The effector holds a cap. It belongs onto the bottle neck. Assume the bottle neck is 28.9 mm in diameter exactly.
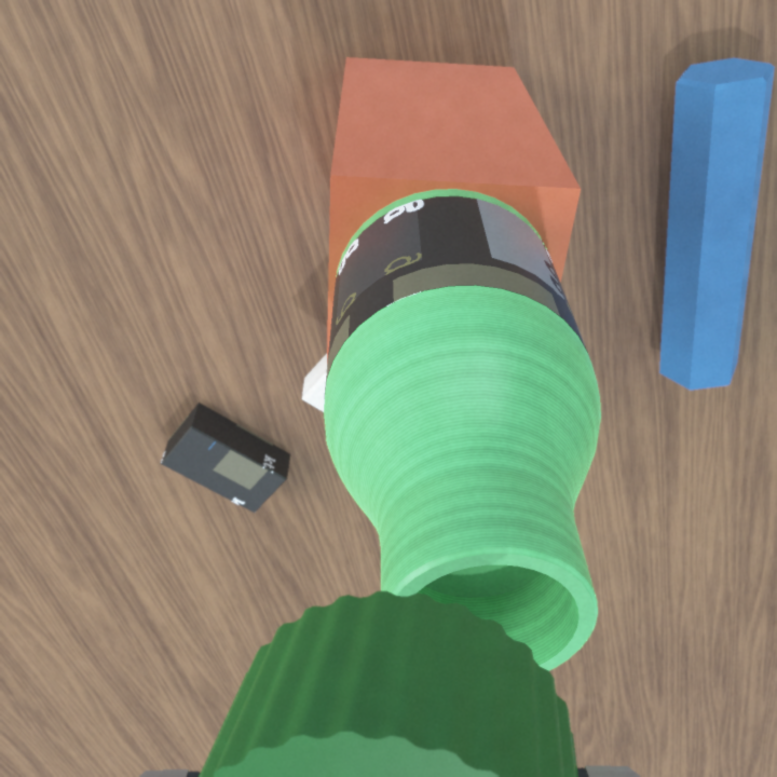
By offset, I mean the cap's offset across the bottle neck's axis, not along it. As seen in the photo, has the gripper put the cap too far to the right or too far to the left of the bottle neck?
It has put it too far to the left.
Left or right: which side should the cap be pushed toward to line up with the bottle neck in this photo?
right
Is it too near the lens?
Yes
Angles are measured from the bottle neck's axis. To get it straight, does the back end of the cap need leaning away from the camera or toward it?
Away from the camera
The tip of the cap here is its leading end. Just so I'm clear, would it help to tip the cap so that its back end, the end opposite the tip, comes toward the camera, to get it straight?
No
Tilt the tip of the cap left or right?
Left
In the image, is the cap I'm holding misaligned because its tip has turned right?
Yes
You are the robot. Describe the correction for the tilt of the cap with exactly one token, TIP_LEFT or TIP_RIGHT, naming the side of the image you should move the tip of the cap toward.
TIP_LEFT
